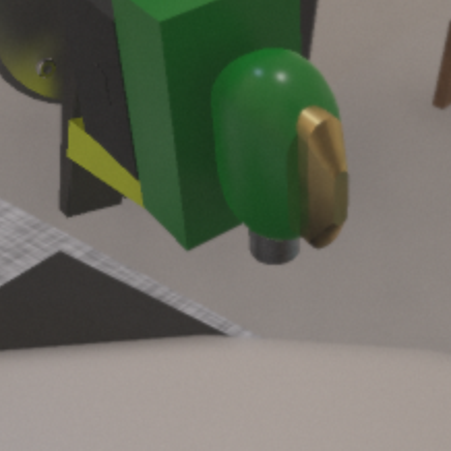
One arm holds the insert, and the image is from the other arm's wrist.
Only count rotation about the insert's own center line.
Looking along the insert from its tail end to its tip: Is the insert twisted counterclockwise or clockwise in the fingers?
Clockwise
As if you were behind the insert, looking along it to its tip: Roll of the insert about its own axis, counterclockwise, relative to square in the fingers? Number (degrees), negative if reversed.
-12.9
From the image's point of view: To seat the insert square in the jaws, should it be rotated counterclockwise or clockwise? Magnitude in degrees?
Clockwise, 12.9 deg
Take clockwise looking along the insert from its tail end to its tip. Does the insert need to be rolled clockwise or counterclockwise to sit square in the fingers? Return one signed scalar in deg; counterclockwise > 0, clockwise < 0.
12.9
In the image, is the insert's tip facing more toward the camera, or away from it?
Toward
